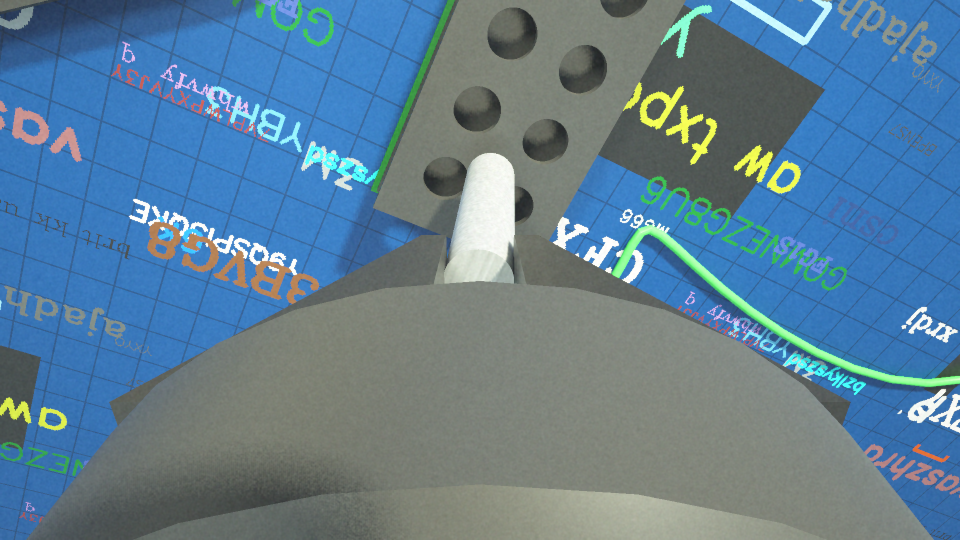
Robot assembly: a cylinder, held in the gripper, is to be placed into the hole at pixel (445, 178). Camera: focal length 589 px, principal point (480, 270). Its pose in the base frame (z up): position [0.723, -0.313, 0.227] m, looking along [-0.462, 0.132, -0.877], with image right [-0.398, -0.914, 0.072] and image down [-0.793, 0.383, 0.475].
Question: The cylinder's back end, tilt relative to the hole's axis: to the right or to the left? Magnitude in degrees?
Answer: Left, 7°

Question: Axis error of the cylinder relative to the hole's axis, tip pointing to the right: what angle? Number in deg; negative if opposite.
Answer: 7

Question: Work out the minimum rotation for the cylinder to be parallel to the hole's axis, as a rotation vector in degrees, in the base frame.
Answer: [6, -4, 0]

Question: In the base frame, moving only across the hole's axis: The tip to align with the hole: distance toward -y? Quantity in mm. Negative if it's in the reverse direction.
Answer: -15.8

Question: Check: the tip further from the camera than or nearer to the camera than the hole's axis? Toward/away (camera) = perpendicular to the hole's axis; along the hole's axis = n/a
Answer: Nearer

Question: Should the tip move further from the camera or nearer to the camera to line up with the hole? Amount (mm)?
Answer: Further, 2.9 mm

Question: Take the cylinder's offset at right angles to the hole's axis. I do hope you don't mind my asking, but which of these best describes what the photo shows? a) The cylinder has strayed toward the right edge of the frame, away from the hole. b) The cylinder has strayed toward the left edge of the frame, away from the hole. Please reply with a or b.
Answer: a

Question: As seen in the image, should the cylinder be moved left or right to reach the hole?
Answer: Left

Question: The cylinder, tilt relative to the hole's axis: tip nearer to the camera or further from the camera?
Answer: Further

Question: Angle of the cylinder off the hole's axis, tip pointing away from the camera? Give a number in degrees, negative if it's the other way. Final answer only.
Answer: 2

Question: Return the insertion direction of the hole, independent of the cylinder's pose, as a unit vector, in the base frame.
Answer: [0.00, 0.00, -1.00]

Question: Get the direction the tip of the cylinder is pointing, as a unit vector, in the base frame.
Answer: [-0.07, -0.11, -0.99]
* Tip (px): (490, 176)
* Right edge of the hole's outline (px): (468, 175)
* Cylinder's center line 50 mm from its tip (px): (483, 236)
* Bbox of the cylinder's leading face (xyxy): [466, 153, 514, 198]
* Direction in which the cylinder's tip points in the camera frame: [0.05, -0.46, 0.89]
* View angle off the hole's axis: 20°
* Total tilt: 7°
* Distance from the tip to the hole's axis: 15.9 mm
